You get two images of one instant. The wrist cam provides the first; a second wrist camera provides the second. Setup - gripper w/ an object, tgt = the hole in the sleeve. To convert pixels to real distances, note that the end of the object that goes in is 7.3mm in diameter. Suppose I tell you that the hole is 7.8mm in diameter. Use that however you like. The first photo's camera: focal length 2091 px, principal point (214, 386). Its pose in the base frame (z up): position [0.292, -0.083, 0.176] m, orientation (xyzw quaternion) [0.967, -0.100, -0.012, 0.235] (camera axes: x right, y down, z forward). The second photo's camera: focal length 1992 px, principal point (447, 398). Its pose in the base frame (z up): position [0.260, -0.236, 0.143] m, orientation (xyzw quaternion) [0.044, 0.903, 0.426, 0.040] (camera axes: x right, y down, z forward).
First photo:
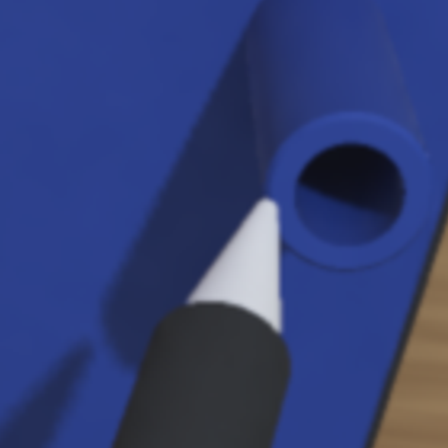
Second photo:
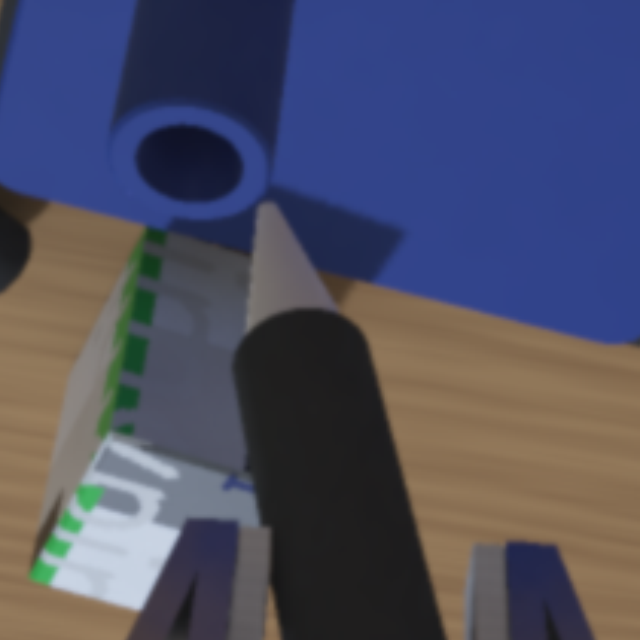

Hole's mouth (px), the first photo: (349, 195)
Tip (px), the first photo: (266, 209)
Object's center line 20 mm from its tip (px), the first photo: (211, 387)
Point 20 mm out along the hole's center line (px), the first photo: (376, 317)
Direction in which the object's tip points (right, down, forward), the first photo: [0.19, -0.61, 0.77]
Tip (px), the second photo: (267, 210)
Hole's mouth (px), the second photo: (189, 164)
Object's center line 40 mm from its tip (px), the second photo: (358, 618)
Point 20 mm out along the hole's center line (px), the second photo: (153, 377)
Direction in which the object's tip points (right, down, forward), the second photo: [-0.19, -0.64, 0.74]
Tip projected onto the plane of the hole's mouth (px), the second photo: (272, 175)
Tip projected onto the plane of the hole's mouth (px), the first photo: (264, 190)

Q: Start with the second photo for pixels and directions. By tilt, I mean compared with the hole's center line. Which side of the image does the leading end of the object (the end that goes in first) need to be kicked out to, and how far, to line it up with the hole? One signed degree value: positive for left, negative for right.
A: -11°

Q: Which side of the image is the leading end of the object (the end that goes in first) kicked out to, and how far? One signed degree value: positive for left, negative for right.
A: 11°

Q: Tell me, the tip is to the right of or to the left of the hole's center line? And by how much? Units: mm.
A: Right, 6 mm

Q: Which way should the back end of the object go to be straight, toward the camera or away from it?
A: Away from the camera, by 12°.

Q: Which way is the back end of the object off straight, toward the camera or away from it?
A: Toward the camera, by 12°.

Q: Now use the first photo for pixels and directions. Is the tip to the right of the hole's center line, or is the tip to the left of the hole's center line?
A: Left

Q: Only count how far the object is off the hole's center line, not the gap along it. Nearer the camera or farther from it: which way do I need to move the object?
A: Farther from it.

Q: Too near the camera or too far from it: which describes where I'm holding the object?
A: Too near the camera.
